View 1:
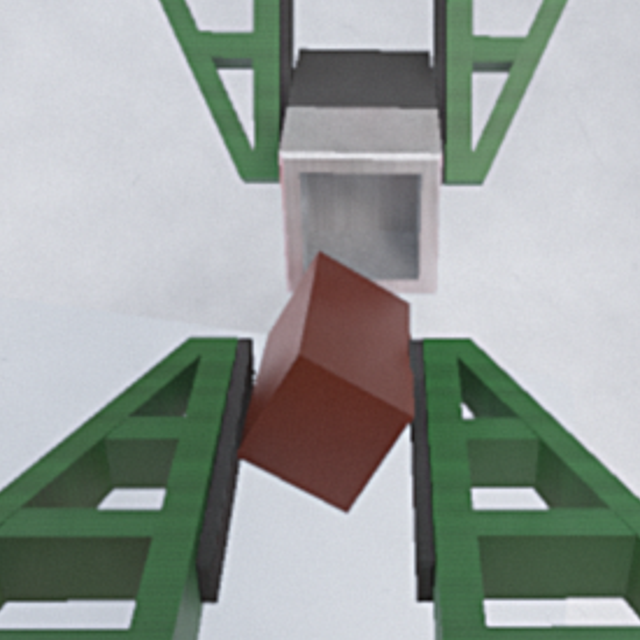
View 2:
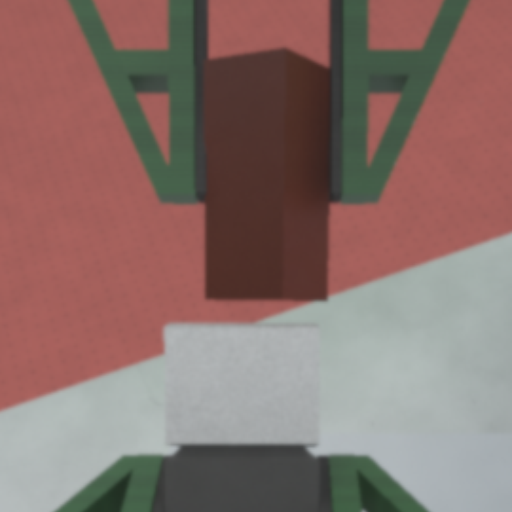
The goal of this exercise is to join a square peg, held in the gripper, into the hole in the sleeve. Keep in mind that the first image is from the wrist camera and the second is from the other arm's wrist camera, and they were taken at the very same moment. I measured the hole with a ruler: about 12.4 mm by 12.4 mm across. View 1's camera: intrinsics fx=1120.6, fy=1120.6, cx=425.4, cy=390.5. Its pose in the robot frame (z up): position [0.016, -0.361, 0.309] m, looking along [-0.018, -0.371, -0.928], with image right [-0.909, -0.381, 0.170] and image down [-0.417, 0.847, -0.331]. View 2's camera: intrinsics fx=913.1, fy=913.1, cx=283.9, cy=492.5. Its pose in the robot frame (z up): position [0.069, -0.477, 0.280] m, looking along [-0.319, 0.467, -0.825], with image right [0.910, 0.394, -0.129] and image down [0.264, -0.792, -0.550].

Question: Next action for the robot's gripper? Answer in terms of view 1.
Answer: Swing the square peg's back end 10° further from the camera, pivoting on its leading end. Turn it 31° anticlockwise, as seen from its back end. Move the square peg 1.9 mm to the right and 8.0 mm nearer to the camera. Then slide it straight in.

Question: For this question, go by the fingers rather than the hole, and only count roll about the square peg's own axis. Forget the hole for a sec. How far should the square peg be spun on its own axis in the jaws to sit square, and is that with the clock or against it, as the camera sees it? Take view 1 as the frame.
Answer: 31 degrees against the clock

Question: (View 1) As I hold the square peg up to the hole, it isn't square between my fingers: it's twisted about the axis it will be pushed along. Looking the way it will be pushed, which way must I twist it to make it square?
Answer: Counterclockwise

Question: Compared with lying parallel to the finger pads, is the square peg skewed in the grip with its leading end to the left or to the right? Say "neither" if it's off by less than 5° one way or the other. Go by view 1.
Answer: neither
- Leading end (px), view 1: (338, 318)
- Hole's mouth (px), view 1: (361, 228)
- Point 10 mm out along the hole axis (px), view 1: (359, 275)
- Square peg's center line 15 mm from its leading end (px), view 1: (331, 378)
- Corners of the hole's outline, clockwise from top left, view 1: (299, 172), (422, 173), (419, 280), (303, 280)
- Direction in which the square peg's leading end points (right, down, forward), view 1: [-0.03, -0.42, 0.91]
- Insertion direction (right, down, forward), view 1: [-0.03, -0.57, 0.82]
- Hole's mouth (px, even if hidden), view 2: (245, 334)
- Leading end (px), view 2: (267, 300)
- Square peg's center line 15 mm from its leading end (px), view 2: (268, 171)
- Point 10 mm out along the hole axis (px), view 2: (245, 245)
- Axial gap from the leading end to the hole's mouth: 5.2 mm
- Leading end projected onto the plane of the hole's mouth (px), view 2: (267, 343)
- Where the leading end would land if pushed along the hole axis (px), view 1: (339, 293)

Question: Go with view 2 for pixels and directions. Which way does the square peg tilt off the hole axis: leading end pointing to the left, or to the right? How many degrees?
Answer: 0°
